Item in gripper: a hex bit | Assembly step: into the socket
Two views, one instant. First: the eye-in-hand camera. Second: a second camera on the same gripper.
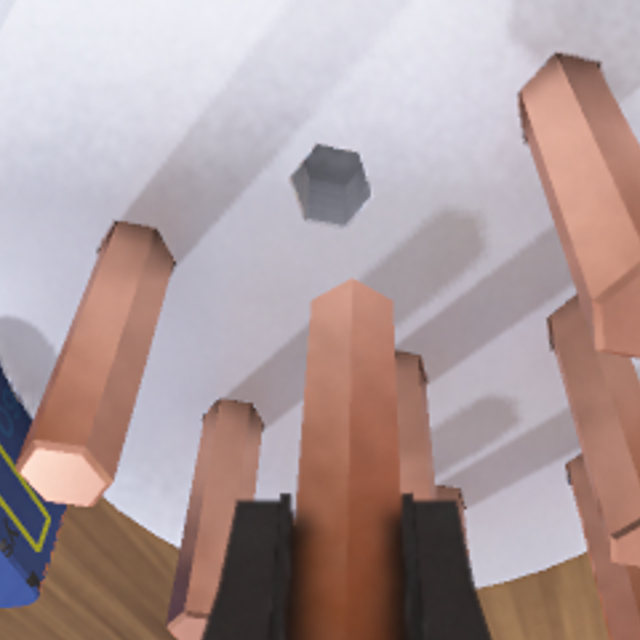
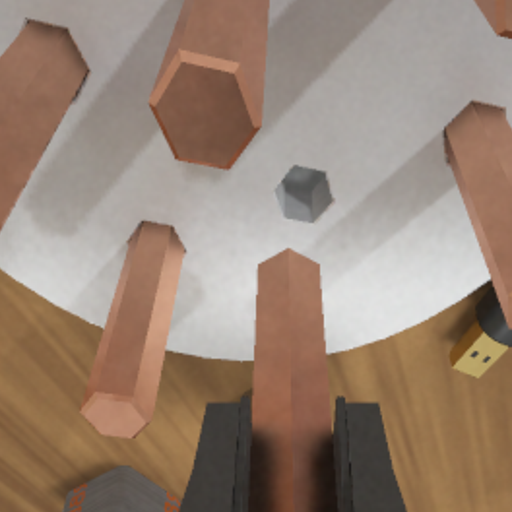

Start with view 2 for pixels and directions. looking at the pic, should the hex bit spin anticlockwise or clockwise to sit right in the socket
anticlockwise
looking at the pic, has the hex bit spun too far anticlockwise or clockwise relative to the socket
clockwise
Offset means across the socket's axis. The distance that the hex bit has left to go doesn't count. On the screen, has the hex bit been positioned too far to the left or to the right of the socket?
It has been positioned too far to the left.
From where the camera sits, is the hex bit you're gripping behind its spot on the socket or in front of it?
In front
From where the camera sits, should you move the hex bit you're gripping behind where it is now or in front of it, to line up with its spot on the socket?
Behind
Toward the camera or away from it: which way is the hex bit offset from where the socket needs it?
Toward
